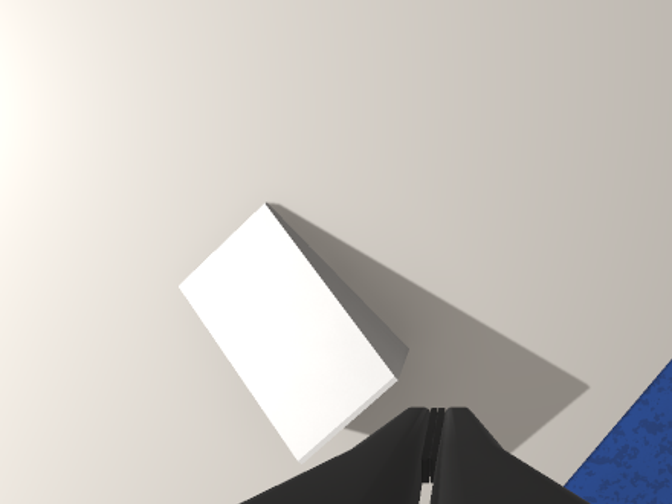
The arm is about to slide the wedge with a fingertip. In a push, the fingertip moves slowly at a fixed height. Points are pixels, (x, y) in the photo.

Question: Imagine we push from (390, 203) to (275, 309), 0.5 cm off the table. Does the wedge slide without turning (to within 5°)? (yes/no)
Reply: no
